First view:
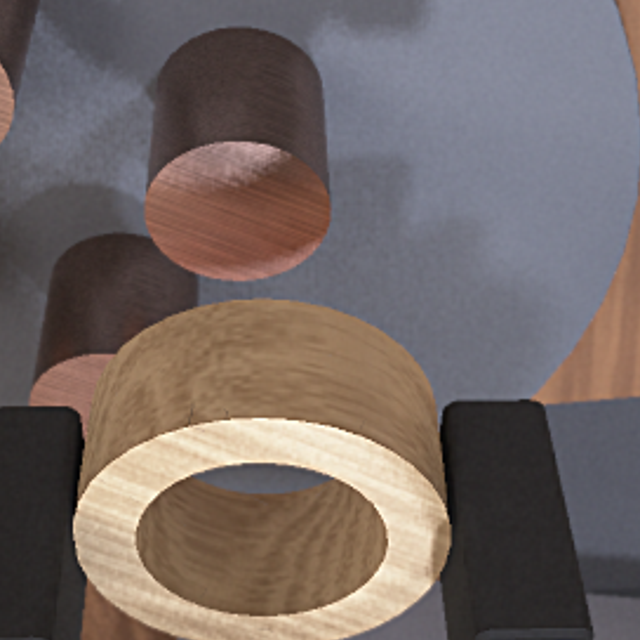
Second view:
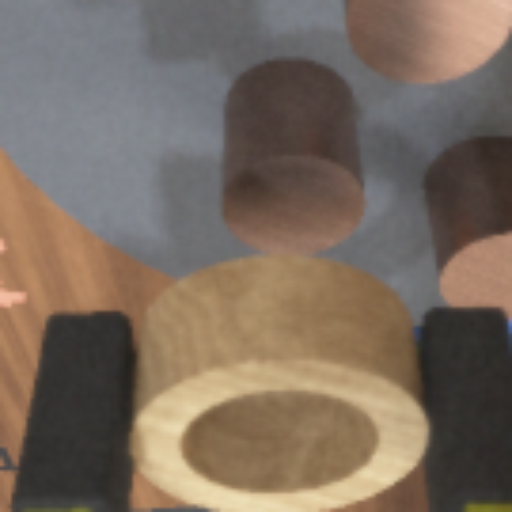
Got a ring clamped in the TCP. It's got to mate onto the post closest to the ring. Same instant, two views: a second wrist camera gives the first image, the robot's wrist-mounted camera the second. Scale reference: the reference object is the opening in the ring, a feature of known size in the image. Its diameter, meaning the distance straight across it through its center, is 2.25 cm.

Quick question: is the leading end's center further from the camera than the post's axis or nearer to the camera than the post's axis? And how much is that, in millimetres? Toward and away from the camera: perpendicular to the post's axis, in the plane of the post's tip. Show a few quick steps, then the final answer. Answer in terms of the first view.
The first view: leading end at (263, 421), post at (237, 214)
The second view: leading end at (276, 340), post at (293, 207)
Let g be the gap along the axis, d the offset away from the first view's camera, and s the offset to the right in the first view
s ≈ 2.9 mm
In the first view it looks 20.1 mm out along the axis: 0.67 g + 0.74 d - 0.01 s = 20.1
In the second view it looks 16.2 mm out along the axis: 0.72 g - 0.69 d - 0.03 s = 16.2
Solving: g = 26.1 mm, d = 3.6 mm
=> 3.6 mm further
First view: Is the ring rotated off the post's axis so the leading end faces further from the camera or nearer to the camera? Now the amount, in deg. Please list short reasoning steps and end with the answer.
Leading end at (263, 421)
10 mm back along its center line: (262, 506)
If it were straight, that would be at (264, 508)
The difference has a component of 2.0 px nearer to the camera
At about 6.54 px/mm, that's 2.0 / 6.54 = 0.3 mm
Its back end leans asin(0.3 / 10) = 2° that way, so its leading end points further from the camera
=> 2° further
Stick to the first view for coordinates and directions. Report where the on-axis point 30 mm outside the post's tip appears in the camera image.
(233, 431)
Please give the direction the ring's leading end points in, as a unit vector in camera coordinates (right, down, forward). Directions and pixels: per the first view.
[0.00, -0.62, 0.78]
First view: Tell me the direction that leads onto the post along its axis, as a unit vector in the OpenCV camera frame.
[-0.01, -0.64, 0.77]
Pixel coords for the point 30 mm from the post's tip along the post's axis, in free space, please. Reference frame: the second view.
(299, 385)
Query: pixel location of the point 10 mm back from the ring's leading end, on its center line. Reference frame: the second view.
(278, 413)
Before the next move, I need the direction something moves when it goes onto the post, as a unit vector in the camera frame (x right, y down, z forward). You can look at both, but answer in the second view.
[-0.03, -0.66, 0.75]
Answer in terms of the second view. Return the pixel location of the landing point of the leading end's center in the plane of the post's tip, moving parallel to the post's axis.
(273, 189)
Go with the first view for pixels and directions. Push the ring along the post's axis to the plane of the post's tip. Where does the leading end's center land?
(263, 238)
